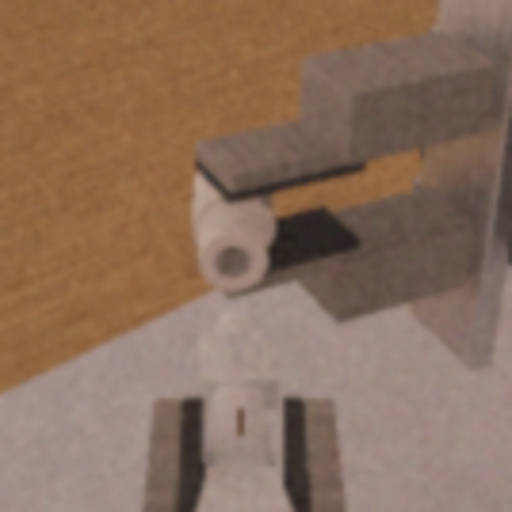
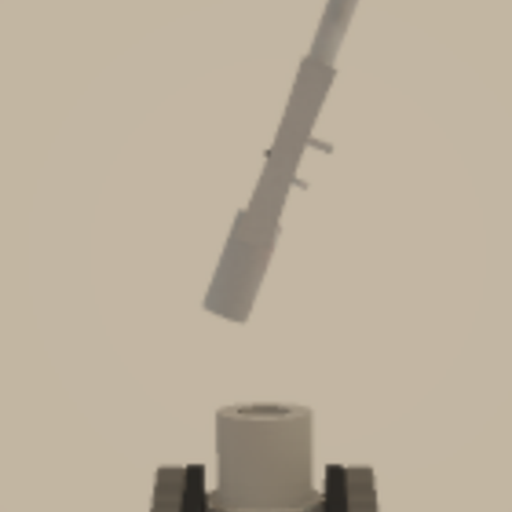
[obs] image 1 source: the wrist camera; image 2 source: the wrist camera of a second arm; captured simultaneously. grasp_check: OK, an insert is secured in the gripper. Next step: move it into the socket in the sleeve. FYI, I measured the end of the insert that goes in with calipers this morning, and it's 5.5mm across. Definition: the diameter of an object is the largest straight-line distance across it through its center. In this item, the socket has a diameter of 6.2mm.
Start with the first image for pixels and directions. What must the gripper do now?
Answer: Tilt the insert's rear end 20.9 deg further from the camera, pivoting on its tip. Shift the insert 0.0046 m nearer to the camera. Then push it straight in.
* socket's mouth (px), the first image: [233, 262]
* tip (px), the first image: [234, 327]
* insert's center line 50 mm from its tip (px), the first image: [240, 458]
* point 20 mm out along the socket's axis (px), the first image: [232, 339]
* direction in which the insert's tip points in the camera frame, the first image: [-0.03, -0.17, 0.98]
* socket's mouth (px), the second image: [264, 411]
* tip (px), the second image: [224, 315]
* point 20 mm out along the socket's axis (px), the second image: [264, 237]
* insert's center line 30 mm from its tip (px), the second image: [317, 68]
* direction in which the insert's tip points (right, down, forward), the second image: [-0.36, 0.93, 0.04]
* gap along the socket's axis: 0.0111 m
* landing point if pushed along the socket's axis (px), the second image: [224, 411]
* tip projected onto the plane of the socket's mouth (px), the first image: [234, 285]

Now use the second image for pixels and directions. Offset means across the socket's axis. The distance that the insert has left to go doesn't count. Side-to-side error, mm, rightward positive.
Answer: -4.6 mm

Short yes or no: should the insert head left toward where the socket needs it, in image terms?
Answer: No
